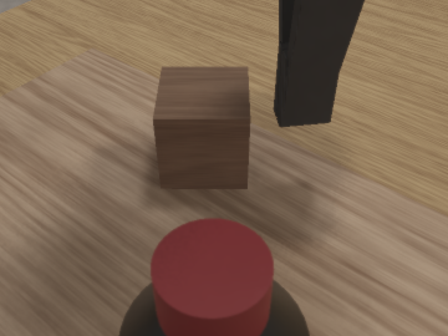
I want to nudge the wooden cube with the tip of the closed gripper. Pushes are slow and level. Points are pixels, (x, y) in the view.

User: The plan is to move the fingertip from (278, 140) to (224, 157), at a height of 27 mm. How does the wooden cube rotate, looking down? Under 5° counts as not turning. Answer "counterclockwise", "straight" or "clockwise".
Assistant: clockwise
